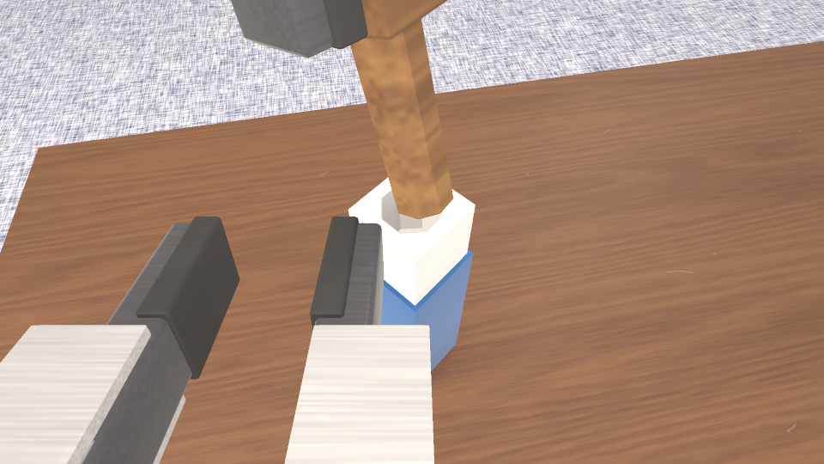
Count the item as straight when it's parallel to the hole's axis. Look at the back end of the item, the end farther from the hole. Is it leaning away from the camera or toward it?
Away
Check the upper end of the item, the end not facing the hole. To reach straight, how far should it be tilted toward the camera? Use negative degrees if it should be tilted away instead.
14°
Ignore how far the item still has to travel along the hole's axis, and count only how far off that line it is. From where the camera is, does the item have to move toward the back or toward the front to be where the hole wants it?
back
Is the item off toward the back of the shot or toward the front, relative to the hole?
Toward the front
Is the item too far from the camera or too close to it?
Too close to the camera, by 3 mm.
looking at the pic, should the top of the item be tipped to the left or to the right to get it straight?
right
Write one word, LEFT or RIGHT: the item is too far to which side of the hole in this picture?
RIGHT
